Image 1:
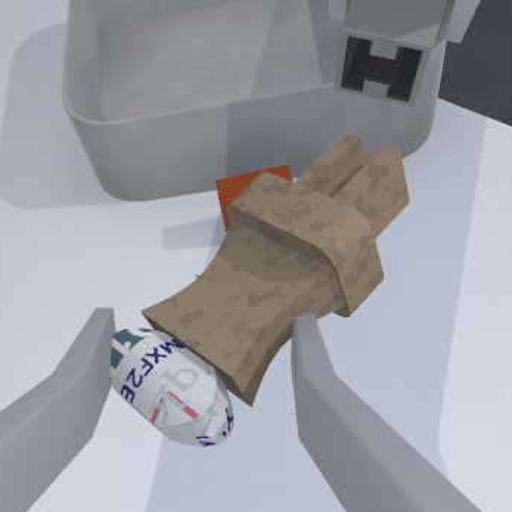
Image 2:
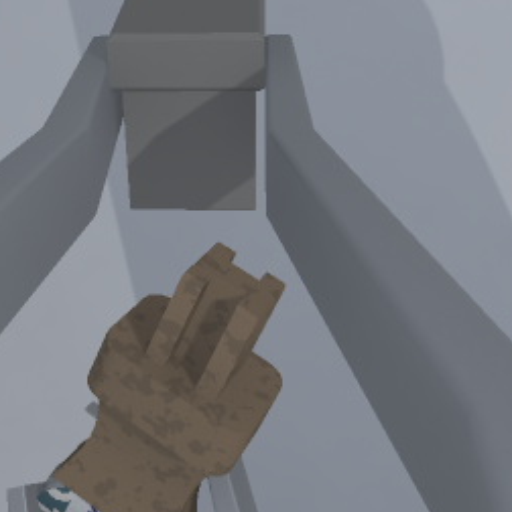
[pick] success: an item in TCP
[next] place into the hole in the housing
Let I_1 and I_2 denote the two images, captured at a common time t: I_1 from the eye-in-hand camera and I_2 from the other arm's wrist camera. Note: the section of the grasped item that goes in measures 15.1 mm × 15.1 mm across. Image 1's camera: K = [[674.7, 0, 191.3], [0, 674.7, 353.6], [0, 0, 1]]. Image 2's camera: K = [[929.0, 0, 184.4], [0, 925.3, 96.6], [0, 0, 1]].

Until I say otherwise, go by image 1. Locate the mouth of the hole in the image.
(379, 70)
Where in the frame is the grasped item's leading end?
(378, 166)
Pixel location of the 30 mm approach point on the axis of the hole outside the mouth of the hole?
(341, 180)
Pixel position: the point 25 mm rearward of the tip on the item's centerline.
(304, 243)
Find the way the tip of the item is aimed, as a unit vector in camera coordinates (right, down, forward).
[0.68, -0.71, 0.17]
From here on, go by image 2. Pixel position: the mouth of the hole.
(196, 180)
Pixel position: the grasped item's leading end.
(237, 277)
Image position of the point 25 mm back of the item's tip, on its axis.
(186, 378)
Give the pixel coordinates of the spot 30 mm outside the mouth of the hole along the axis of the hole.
(201, 327)
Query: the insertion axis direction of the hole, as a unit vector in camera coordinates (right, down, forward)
[-0.04, -0.91, -0.40]
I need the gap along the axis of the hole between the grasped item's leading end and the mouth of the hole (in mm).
21.9
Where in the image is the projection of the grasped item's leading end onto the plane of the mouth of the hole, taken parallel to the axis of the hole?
(235, 169)
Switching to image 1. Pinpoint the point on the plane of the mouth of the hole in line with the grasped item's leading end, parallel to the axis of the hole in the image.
(403, 87)
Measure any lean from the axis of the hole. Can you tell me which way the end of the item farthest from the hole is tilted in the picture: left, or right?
Left
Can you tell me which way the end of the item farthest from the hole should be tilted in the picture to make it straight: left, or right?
Right
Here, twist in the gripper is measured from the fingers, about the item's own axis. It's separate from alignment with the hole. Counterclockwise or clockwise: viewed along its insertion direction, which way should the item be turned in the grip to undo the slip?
It should be turned clockwise in the grip.
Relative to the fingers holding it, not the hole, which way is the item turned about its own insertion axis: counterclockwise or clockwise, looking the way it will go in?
Counterclockwise
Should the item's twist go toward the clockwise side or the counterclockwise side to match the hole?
clockwise
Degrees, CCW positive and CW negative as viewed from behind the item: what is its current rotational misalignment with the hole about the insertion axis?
23°
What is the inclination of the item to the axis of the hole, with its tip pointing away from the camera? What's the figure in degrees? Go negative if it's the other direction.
-1
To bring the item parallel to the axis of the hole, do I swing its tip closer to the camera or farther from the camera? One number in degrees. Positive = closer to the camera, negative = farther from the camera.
-1
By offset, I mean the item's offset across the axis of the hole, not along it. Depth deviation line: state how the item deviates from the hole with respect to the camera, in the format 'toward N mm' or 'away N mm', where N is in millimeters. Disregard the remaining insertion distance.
away 3.4 mm
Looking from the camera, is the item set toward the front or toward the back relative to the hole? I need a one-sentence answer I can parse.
It is set toward the back.
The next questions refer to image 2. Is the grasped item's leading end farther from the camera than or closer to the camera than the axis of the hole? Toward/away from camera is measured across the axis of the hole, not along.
Farther
